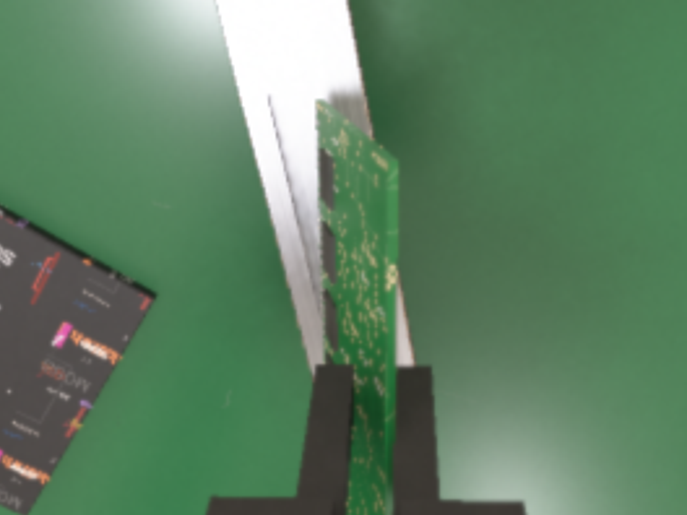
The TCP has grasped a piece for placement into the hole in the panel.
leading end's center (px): (325, 315)
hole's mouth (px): (322, 295)
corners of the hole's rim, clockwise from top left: (266, 96), (283, 93), (366, 453), (353, 456)
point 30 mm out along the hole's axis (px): (321, 348)
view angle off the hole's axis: 21°
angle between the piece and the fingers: 15°
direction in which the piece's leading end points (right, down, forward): [-0.22, -0.45, 0.86]
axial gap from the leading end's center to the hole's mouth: 15.3 mm
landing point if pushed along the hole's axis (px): (325, 290)
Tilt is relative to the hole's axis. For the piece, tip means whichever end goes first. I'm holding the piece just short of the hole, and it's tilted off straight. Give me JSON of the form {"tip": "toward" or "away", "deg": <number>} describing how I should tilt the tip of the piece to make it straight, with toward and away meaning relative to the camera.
{"tip": "toward", "deg": 2}
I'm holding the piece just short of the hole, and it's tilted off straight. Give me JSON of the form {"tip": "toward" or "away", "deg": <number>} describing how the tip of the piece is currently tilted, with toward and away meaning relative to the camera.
{"tip": "away", "deg": 2}
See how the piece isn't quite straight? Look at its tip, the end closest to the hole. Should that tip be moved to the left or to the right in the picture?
Right
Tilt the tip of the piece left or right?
Right
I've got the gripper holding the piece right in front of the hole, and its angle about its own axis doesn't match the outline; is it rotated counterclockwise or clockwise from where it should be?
It's rotated 11° clockwise from where it should be.
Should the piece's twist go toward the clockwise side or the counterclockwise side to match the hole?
counterclockwise
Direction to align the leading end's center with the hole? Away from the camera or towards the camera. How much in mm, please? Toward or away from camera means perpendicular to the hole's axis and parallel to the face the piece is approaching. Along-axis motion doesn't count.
1.2 mm away
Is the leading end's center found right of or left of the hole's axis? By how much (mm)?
0.7 mm right
